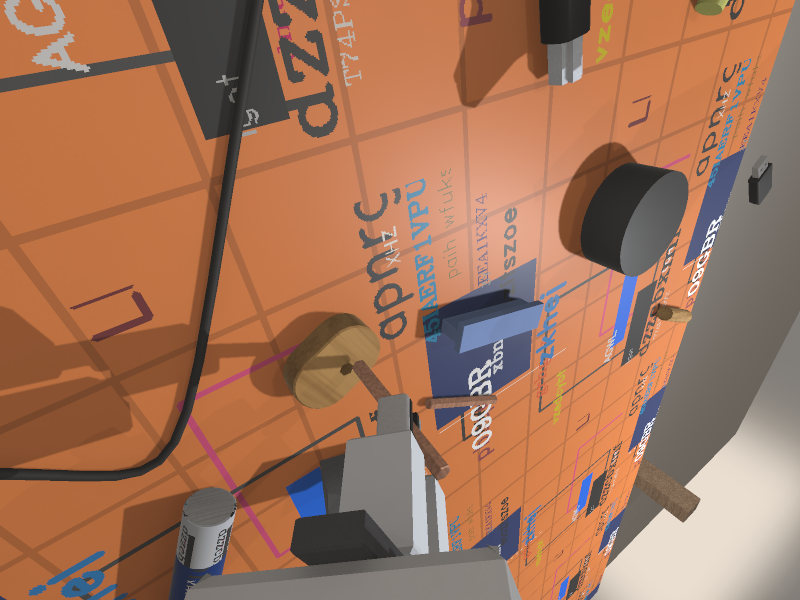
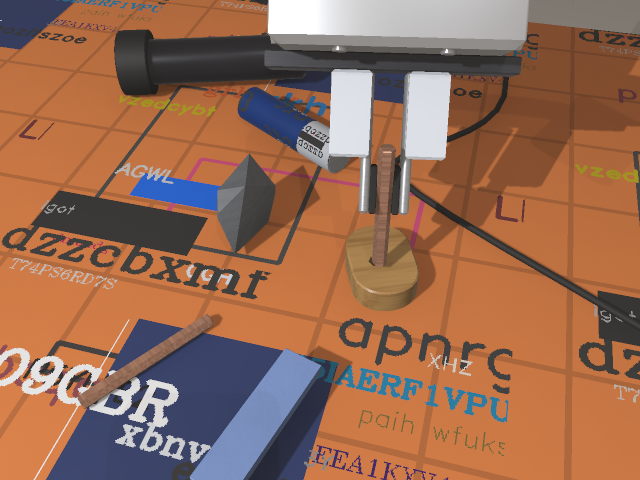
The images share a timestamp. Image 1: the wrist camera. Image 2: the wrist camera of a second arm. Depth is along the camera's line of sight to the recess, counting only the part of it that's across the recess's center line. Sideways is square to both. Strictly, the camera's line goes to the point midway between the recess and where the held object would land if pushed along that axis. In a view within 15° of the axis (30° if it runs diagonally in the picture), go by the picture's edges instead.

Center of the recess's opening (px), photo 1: (346, 369)
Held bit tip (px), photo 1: (358, 365)
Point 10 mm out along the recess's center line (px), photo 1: (358, 383)
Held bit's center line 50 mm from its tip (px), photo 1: (433, 461)
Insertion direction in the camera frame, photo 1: [-0.55, -0.42, 0.72]
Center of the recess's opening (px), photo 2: (375, 260)
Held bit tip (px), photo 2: (379, 262)
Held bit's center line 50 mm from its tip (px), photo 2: (386, 159)
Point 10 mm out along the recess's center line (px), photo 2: (377, 243)
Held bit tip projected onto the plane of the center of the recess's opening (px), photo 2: (378, 268)
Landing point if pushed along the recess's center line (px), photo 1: (354, 360)
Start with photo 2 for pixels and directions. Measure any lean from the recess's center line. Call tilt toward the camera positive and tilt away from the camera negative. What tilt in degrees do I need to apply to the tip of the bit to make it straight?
-2°
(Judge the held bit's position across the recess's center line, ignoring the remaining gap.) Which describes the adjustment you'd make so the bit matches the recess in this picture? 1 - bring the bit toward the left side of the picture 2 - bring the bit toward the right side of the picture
1
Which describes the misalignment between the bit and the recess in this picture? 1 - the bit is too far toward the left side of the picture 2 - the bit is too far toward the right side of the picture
2
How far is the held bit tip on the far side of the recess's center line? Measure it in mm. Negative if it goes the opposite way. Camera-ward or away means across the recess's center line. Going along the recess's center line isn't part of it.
-4.1
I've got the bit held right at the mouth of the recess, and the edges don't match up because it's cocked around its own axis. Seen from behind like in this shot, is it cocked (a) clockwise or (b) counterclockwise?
a
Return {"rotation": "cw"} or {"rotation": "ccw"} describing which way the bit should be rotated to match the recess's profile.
{"rotation": "ccw"}
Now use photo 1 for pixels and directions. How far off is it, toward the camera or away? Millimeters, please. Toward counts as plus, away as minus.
+0.7 mm
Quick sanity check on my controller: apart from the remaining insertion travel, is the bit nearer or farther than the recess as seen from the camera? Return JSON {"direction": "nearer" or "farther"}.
{"direction": "nearer"}
